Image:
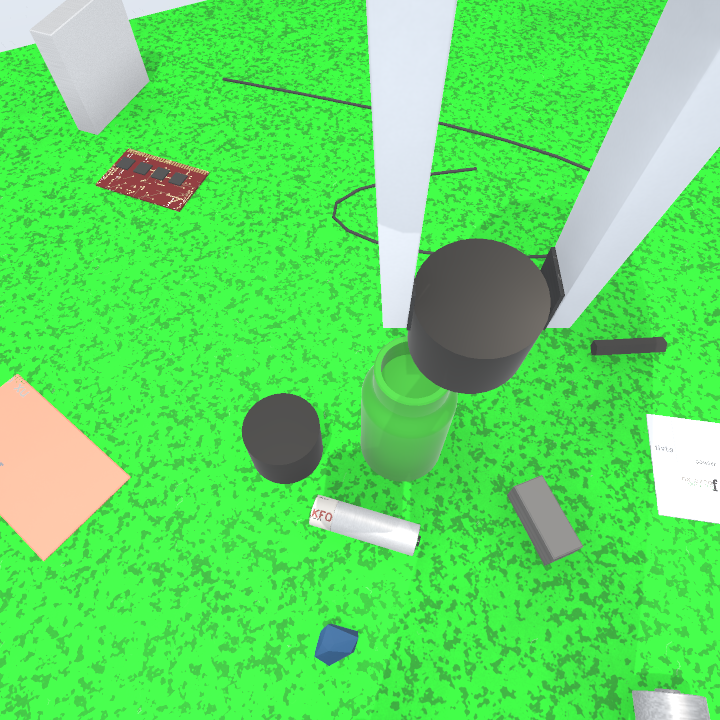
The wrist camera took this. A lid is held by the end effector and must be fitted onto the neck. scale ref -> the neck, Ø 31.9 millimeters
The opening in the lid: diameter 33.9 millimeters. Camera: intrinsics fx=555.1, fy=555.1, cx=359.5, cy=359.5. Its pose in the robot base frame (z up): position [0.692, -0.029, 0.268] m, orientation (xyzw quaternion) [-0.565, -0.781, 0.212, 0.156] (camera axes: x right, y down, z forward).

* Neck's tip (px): [413, 368]
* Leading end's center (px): [466, 338]
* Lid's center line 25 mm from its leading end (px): [479, 300]
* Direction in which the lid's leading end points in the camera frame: [0.03, 0.38, 0.92]
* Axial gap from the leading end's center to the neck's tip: 45 mm
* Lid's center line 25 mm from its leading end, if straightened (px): [481, 289]
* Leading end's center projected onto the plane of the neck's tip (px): [446, 402]
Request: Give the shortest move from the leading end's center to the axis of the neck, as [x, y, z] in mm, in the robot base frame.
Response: [-10.5, -15.7, 0.0]
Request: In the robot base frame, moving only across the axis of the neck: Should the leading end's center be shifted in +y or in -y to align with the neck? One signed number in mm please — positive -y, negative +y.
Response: 16
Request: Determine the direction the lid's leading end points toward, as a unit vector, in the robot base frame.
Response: [-0.15, -0.01, -0.99]
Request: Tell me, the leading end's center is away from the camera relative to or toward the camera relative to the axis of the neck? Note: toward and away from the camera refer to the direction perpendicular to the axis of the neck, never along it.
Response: Toward
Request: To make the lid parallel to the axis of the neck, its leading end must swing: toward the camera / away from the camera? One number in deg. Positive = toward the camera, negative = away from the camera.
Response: 8
